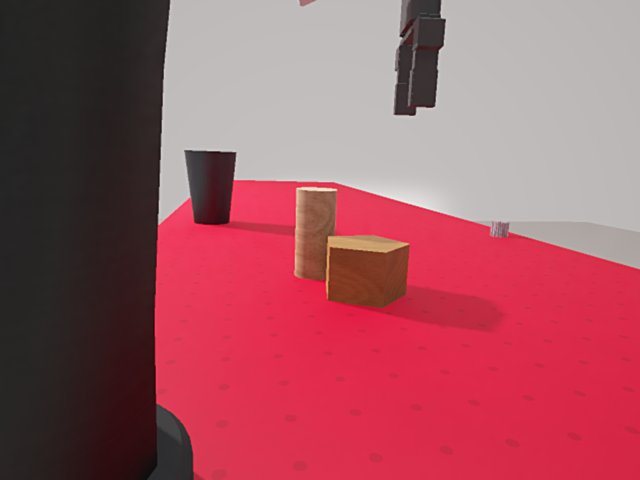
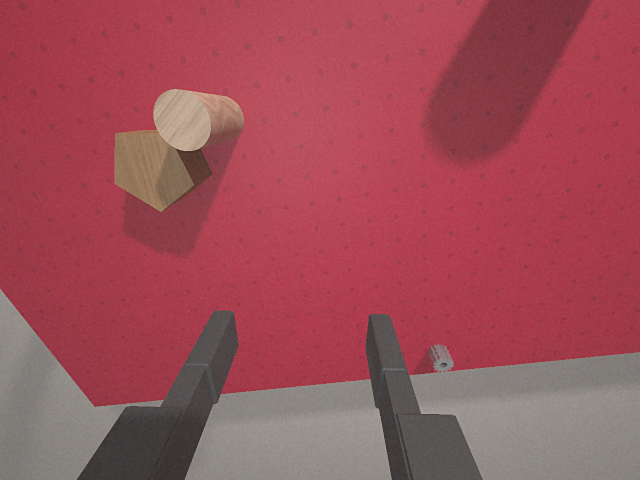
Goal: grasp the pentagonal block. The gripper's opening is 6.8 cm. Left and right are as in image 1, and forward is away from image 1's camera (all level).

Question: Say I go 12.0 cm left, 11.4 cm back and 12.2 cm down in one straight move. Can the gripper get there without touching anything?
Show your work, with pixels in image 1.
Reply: Path of the gripper's tip: (412, 111) to (286, 244)
Height above the table: 15.6 cm to 3.4 cm
After 17.6 cm, a finger hits the cylinder at (314, 215).
Answer: No
